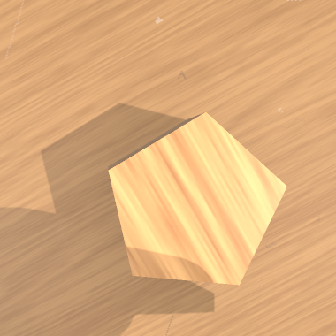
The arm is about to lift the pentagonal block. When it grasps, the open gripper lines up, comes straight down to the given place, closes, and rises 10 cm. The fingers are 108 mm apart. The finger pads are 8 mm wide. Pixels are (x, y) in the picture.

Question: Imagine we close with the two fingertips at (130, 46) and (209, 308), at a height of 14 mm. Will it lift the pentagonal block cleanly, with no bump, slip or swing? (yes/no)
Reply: yes
